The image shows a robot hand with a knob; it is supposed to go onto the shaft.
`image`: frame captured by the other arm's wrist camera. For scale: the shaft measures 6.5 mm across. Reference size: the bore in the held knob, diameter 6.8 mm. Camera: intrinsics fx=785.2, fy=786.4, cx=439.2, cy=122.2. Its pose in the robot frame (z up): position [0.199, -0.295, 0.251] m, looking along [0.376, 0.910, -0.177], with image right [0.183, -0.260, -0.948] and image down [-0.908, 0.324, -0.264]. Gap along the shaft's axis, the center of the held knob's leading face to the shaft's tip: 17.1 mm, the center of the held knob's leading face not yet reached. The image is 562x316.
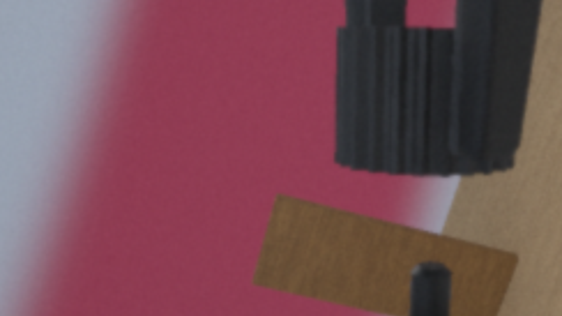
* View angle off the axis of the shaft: 73 degrees
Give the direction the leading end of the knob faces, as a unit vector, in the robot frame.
[-0.87, 0.41, -0.25]
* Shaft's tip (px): (431, 265)
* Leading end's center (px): (424, 162)
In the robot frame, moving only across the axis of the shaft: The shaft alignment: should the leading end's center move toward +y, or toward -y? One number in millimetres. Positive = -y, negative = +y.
-3
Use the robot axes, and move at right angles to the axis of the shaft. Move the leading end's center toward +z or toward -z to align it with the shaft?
-z
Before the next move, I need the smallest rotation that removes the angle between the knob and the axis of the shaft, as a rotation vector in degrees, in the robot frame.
[1, 1, -1]
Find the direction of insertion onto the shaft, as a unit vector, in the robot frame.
[-0.87, 0.44, -0.24]
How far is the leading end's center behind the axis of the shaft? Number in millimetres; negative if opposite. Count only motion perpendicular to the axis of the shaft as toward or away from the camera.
-4
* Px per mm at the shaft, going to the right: 6.3
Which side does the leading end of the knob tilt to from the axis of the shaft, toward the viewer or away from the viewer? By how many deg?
1 degree toward
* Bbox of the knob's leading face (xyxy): [341, 151, 507, 176]
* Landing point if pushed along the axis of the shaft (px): (420, 273)
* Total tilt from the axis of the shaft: 2 degrees
